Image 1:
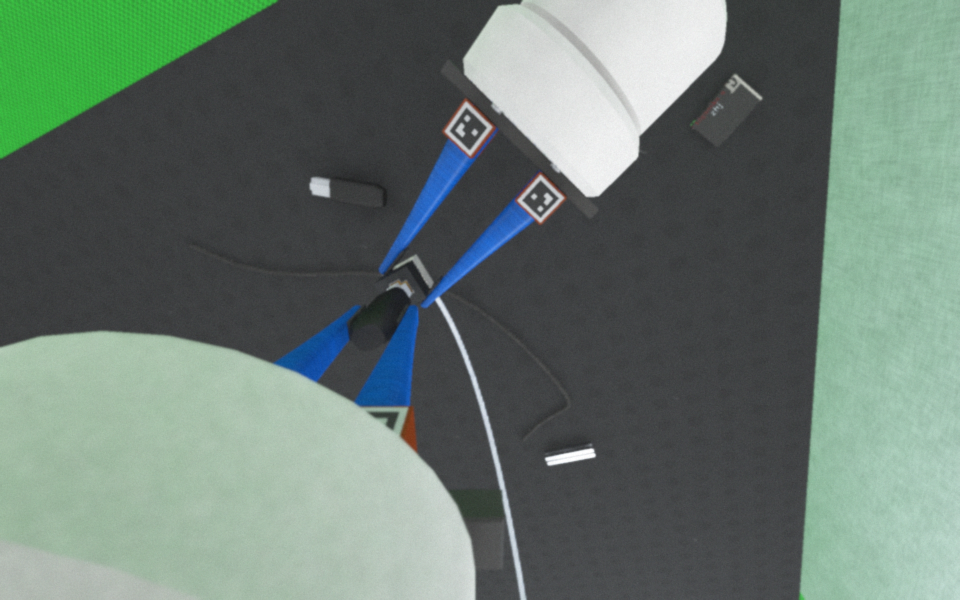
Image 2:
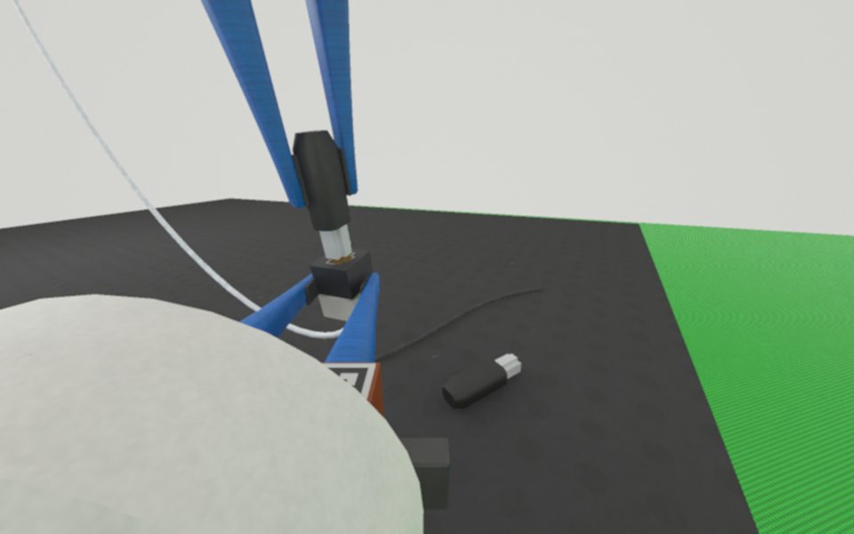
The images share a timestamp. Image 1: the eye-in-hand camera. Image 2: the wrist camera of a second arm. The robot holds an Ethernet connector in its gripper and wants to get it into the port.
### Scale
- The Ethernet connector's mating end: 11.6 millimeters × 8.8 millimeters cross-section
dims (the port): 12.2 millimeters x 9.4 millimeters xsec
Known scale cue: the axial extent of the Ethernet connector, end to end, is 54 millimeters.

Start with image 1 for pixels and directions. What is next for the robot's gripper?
It's lined up and straight, so slide it straight in.
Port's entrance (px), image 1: (400, 291)
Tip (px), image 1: (399, 292)
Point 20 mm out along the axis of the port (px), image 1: (391, 304)
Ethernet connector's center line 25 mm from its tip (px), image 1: (387, 309)
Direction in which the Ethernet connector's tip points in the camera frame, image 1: [-0.01, -0.34, 0.94]
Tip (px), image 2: (339, 253)
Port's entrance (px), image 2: (340, 258)
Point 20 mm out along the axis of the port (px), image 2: (331, 218)
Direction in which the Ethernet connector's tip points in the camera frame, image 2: [0.06, 0.88, 0.48]
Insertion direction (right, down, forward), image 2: [0.06, 0.88, 0.48]
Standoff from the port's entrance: 2 mm
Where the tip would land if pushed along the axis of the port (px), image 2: (340, 258)
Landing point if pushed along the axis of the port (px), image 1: (400, 291)
